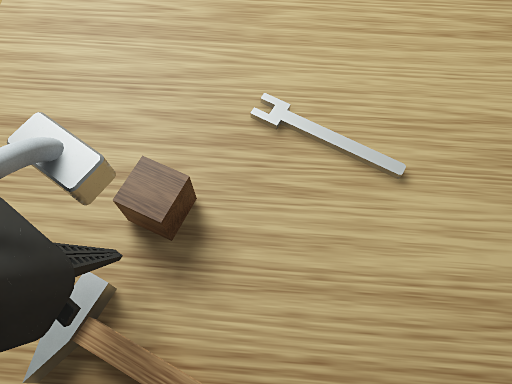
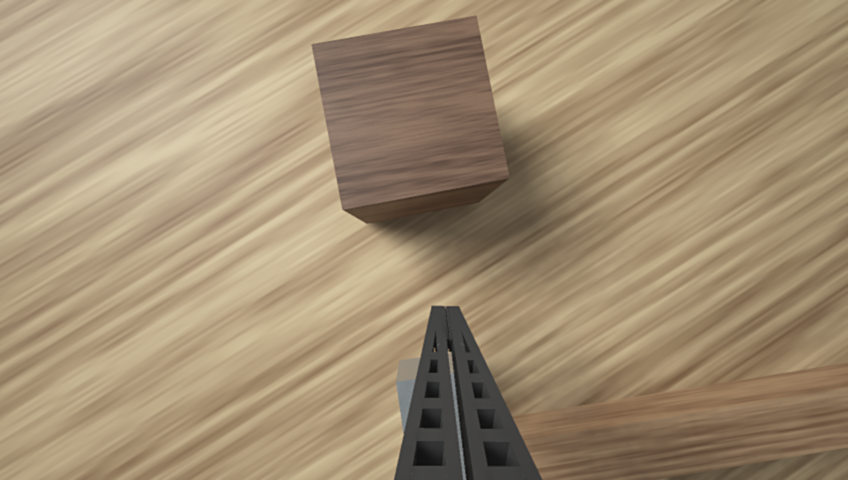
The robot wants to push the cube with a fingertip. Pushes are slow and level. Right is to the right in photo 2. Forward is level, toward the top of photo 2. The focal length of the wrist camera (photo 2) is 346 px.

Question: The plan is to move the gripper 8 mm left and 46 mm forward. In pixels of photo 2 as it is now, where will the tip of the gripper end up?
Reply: [420, 174]

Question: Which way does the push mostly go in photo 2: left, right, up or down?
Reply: up

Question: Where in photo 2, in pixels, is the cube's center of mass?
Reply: [411, 138]

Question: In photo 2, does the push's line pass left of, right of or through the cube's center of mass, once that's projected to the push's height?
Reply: Through it

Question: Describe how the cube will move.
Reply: It slides along with almost no turn.
